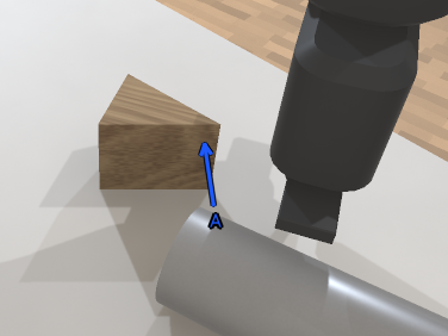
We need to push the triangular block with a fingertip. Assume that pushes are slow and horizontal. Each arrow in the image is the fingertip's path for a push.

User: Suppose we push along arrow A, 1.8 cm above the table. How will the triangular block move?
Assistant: It slides, and turns counterclockwise by about 45° (seen from above).
